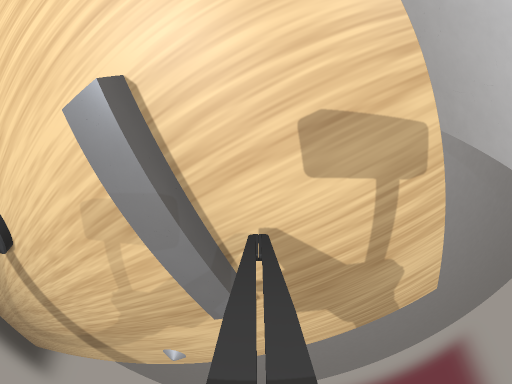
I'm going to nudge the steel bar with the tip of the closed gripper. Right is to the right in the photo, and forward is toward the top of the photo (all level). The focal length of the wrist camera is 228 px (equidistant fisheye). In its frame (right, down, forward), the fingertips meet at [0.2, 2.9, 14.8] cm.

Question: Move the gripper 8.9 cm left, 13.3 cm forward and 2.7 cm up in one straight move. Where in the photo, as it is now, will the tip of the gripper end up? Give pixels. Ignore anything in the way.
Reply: [64, 31]

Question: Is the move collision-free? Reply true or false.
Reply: true
